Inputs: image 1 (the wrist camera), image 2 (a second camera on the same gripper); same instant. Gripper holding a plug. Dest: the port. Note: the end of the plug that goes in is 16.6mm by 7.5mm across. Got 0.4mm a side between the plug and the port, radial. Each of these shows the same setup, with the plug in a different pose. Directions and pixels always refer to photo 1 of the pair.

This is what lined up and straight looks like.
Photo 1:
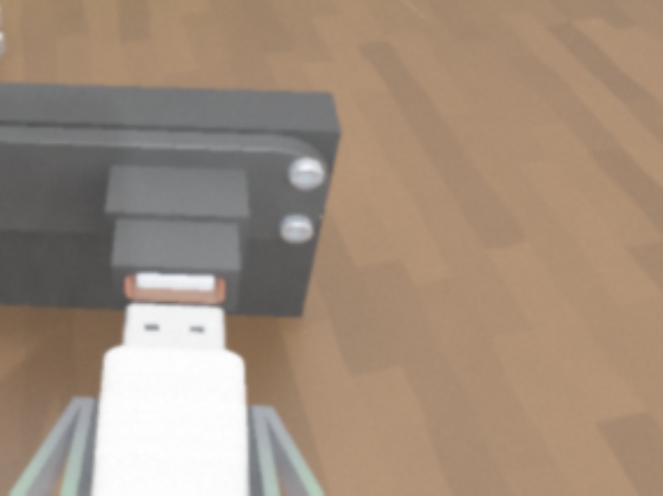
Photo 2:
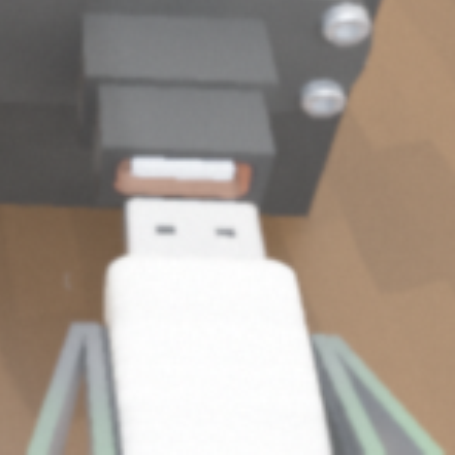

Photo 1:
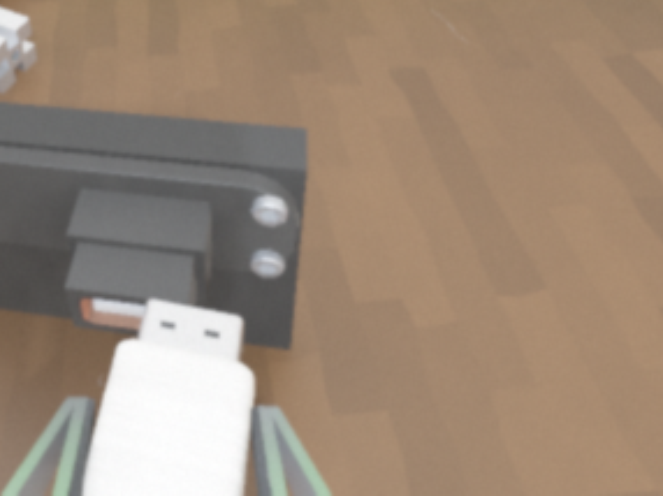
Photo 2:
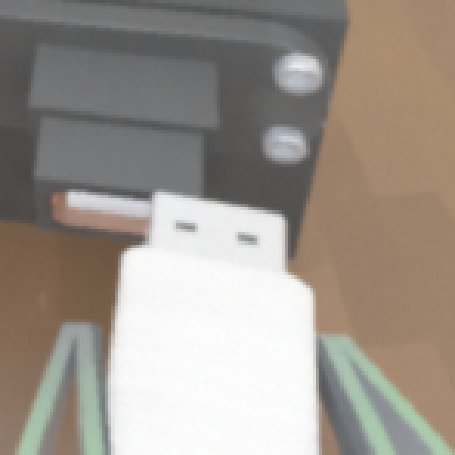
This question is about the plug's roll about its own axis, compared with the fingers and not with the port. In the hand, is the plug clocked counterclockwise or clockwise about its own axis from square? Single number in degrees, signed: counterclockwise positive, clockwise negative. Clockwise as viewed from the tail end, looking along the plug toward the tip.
4
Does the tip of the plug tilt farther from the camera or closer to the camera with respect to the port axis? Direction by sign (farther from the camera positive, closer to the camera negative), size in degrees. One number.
-2
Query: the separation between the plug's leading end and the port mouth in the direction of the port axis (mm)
2.3

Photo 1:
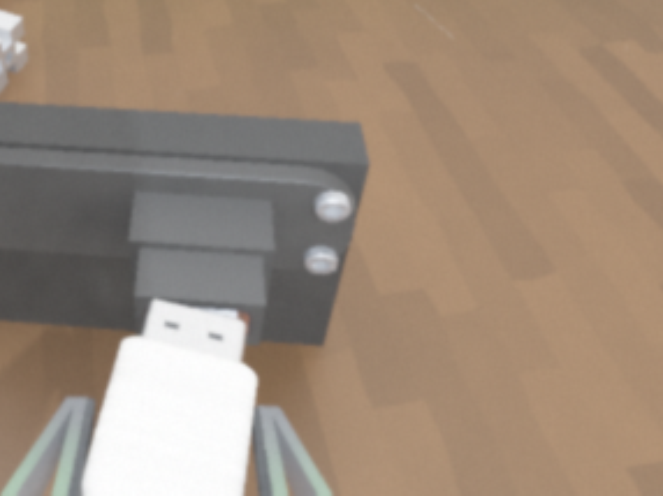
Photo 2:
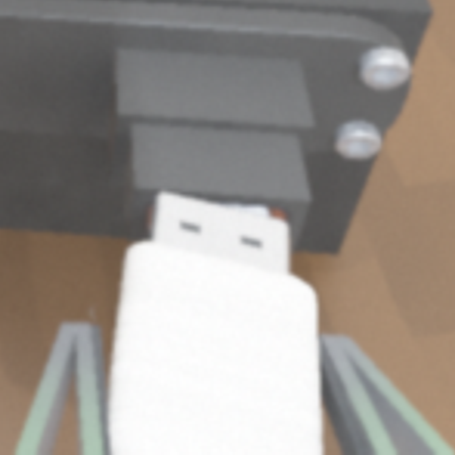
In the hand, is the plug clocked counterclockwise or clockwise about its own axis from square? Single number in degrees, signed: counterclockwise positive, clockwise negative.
0
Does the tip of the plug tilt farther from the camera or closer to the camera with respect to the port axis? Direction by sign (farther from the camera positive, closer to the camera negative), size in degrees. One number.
2
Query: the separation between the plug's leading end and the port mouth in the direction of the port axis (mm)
1.6

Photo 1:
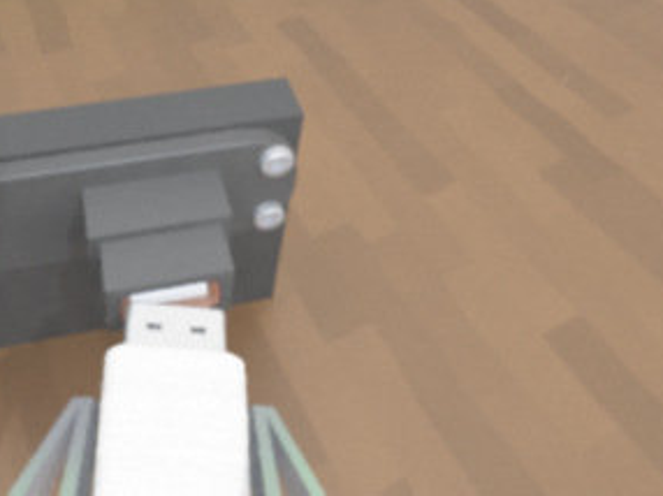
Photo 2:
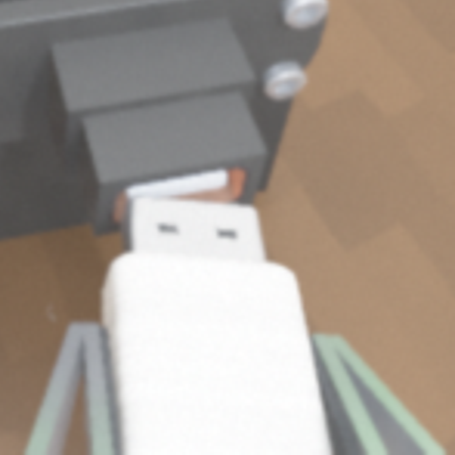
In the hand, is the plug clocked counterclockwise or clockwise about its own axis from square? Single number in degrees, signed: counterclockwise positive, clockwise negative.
-5
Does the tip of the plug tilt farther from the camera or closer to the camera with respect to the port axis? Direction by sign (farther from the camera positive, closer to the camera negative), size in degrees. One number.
2
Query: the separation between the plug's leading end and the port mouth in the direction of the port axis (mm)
2.6

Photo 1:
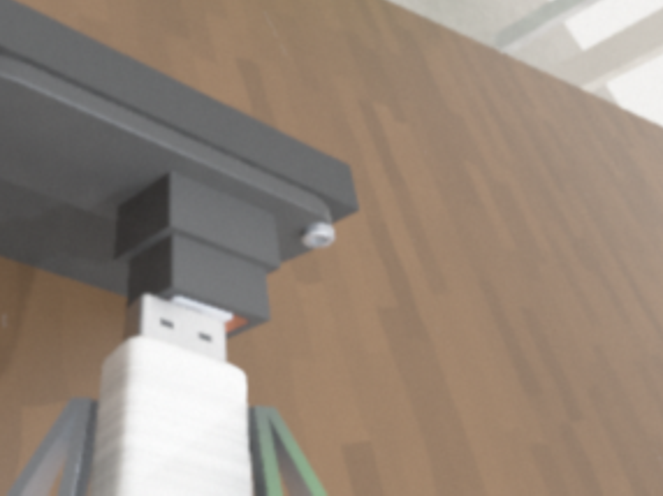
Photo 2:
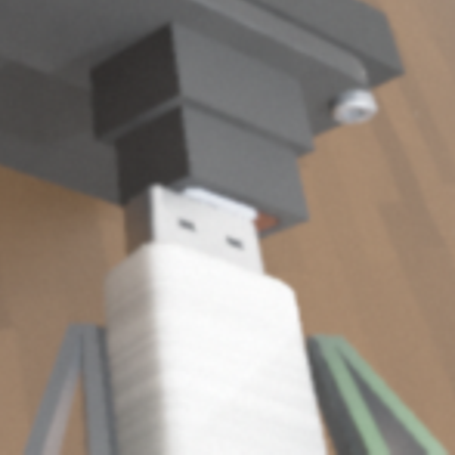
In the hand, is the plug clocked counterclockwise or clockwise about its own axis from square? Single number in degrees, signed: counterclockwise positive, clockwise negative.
-30
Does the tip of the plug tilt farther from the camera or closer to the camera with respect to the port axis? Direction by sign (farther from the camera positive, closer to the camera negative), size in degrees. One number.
8
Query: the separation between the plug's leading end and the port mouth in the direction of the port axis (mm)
1.6
